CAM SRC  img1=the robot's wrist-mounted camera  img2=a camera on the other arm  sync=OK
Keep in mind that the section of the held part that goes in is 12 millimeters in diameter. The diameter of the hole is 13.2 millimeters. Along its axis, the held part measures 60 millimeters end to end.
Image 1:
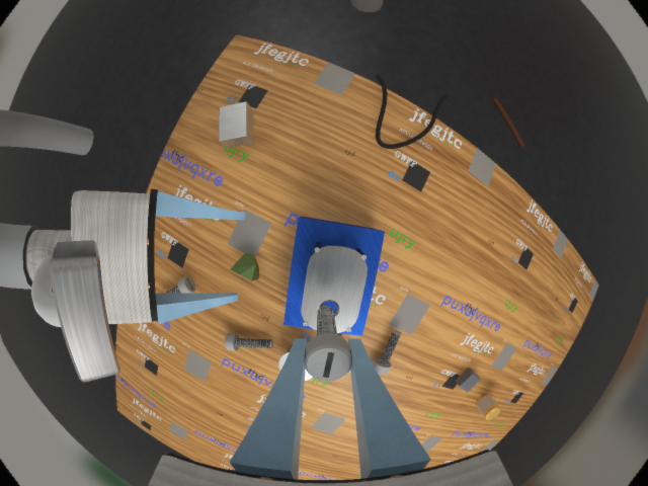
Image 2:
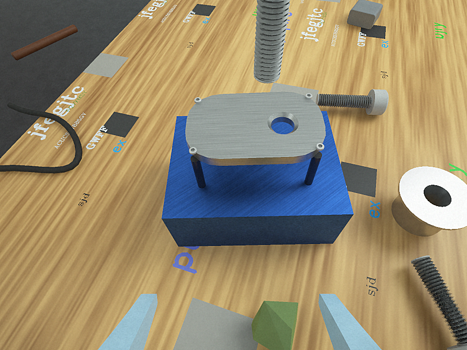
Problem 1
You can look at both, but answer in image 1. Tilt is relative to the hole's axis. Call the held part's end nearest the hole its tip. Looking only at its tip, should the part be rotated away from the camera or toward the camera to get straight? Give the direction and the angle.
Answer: Away from the camera, 2°
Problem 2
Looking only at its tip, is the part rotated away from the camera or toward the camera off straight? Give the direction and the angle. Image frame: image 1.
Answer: Toward the camera, 2°
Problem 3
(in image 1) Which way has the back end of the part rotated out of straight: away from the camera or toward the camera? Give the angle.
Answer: Away from the camera, 2°
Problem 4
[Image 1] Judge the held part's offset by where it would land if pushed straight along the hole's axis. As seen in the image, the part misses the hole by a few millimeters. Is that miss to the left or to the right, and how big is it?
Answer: To the left, 2.9 mm
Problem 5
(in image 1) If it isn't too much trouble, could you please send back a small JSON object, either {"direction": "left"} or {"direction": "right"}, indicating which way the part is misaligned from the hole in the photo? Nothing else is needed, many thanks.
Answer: {"direction": "left"}
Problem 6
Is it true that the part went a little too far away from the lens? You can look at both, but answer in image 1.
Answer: No
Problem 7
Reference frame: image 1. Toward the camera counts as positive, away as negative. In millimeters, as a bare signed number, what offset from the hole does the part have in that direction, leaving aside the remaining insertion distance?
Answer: 12.2
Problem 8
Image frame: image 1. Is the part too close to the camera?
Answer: Yes.
